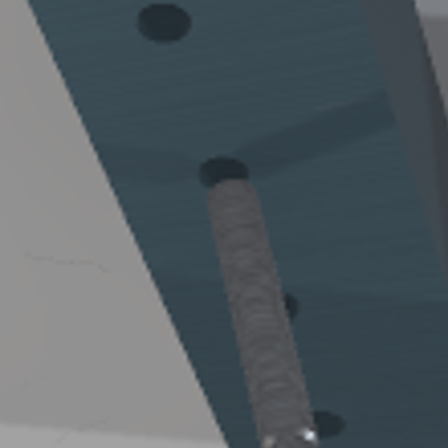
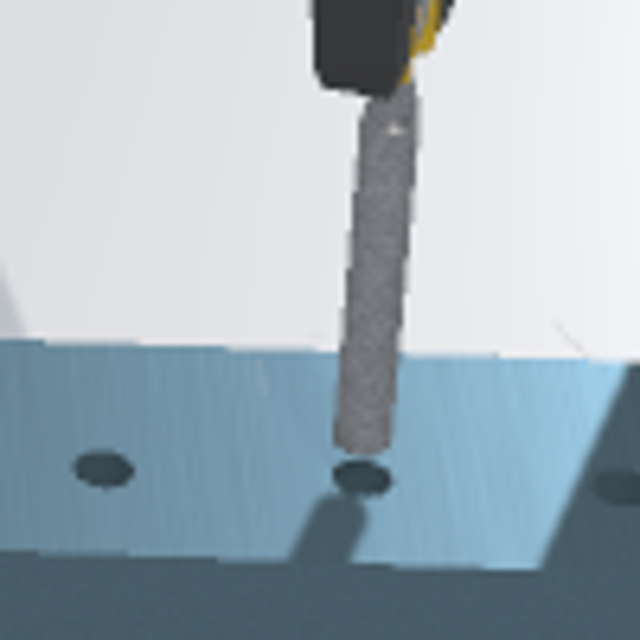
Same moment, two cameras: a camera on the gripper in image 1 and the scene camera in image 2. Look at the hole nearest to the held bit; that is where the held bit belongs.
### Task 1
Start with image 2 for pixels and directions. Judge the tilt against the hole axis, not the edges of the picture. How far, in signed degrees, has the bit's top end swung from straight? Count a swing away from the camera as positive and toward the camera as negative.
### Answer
+9°

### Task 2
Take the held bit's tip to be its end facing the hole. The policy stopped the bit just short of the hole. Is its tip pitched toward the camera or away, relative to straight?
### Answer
Its tip is pitched toward the camera.

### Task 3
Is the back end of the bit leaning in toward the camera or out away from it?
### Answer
away

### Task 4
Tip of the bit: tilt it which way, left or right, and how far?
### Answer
3° to the left

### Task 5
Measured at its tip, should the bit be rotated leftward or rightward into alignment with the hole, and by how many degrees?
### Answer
Leftward, 3°
